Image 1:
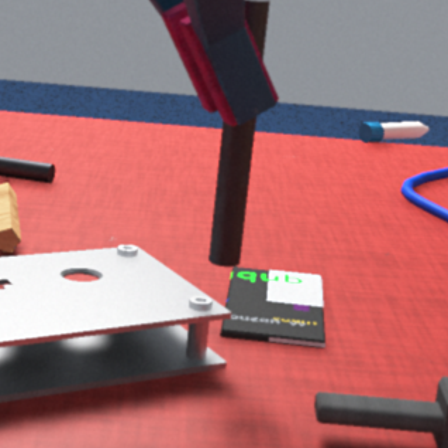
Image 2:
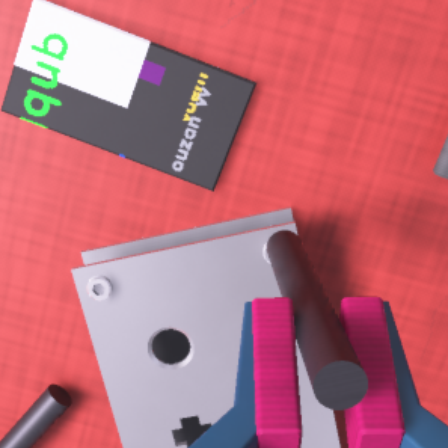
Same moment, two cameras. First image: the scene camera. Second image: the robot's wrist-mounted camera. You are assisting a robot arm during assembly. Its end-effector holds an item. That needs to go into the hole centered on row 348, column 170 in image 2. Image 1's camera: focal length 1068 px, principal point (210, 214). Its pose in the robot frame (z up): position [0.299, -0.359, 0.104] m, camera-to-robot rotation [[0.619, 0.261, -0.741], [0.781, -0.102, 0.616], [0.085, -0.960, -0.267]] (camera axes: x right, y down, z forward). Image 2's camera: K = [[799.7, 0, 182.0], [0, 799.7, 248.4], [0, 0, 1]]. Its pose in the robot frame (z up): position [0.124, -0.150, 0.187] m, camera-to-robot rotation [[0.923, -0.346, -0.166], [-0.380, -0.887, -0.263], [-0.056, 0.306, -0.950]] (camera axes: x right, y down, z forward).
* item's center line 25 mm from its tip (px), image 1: (235, 159)
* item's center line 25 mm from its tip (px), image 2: (301, 290)

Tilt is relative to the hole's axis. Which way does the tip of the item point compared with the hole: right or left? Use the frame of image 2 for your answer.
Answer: Left

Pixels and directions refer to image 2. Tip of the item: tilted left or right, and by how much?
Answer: Left by 3.5°
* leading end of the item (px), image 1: (224, 261)
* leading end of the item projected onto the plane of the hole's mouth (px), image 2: (280, 231)
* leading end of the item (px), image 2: (284, 247)
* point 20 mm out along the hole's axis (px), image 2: (164, 388)
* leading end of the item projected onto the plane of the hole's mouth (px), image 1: (219, 307)
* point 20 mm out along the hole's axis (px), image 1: (85, 198)
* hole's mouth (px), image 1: (81, 274)

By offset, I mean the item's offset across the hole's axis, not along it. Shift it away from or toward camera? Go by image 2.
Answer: Away

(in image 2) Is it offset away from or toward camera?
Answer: Toward

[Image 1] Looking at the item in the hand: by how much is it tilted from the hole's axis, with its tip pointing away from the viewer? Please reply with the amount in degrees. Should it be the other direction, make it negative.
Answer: +3.4

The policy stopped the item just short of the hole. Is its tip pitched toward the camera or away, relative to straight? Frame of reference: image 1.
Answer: Its tip is pitched away from the camera.
